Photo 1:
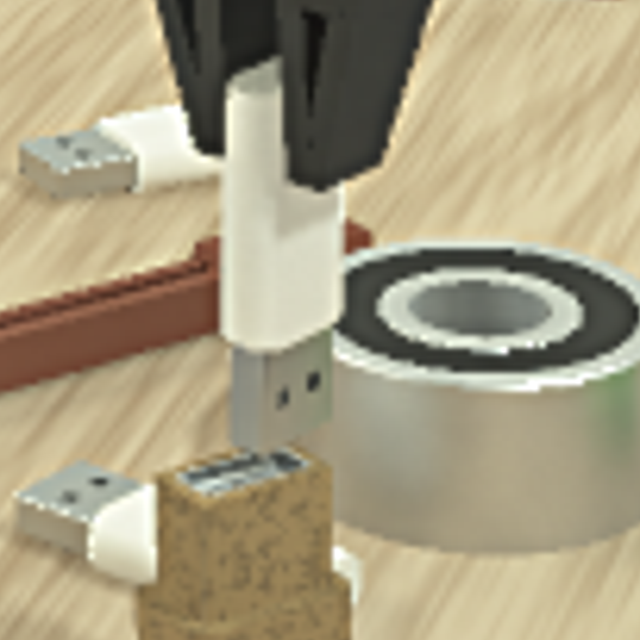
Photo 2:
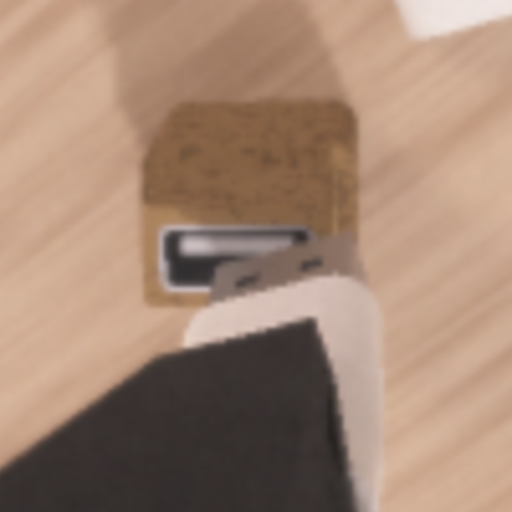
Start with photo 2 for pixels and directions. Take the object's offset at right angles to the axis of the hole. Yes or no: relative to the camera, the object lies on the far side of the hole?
No
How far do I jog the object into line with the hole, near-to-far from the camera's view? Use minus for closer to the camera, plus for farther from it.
+1.0 mm
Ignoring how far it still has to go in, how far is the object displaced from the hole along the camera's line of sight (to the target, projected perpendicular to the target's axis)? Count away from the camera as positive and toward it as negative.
-1.0 mm
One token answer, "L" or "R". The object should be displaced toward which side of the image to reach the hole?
L
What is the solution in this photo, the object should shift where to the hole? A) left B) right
A
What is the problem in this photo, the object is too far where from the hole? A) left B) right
B
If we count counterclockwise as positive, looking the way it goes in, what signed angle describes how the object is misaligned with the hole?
16°
